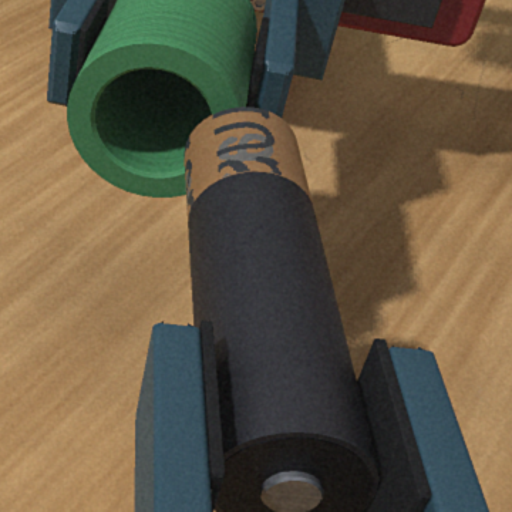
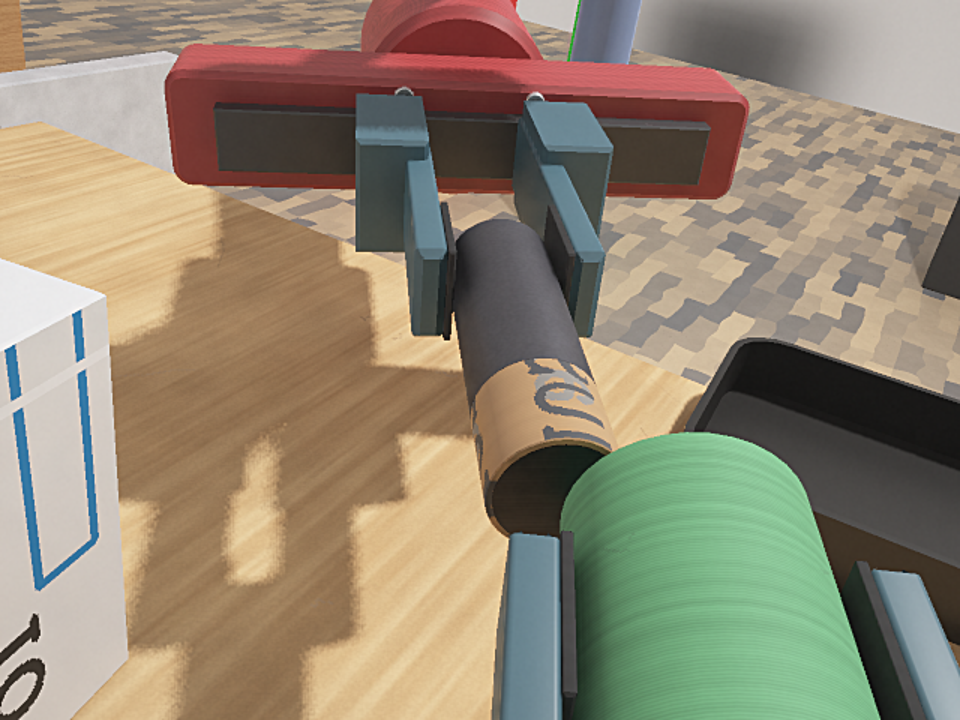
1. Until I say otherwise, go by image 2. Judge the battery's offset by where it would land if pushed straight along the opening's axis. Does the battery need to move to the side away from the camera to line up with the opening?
Yes
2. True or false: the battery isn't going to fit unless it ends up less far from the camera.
False
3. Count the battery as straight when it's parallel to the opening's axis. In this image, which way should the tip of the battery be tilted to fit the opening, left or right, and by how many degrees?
Left, 10 degrees
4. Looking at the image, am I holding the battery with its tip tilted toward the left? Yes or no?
No
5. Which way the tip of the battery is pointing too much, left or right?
It points too much to the right.
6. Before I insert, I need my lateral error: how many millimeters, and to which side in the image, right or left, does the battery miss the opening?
16.9 mm, left
